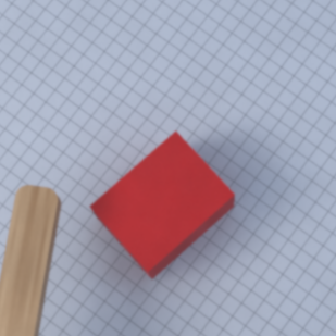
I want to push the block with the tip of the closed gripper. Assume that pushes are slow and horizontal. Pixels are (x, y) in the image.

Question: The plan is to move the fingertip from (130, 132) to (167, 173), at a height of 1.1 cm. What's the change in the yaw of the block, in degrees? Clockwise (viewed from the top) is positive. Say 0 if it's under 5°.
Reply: 20
